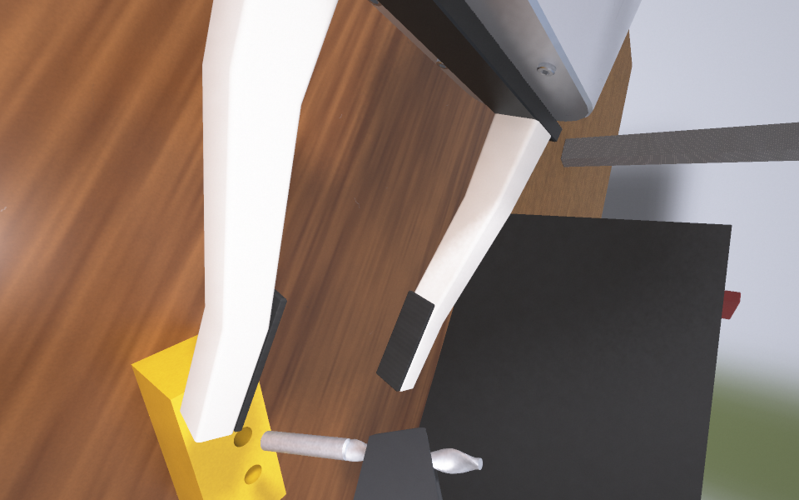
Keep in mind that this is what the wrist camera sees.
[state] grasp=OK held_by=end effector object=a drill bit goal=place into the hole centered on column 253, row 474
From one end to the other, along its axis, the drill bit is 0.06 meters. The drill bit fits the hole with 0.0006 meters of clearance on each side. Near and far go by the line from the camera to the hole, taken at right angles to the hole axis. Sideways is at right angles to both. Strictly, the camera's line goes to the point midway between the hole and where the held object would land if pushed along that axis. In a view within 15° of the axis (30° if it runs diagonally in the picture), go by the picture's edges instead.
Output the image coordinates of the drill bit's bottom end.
(265, 440)
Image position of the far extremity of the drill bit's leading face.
(269, 443)
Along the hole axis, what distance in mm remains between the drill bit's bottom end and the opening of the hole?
19 mm
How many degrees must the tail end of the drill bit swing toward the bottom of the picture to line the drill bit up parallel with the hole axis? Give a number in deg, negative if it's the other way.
20
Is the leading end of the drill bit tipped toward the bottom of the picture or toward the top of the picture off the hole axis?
Down
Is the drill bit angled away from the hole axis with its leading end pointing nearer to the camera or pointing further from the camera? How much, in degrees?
0 degrees
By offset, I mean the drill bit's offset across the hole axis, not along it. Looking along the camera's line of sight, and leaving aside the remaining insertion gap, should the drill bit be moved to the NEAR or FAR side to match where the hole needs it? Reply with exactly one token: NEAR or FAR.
FAR
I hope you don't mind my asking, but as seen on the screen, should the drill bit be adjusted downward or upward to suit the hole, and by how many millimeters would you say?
Downward, 9 mm
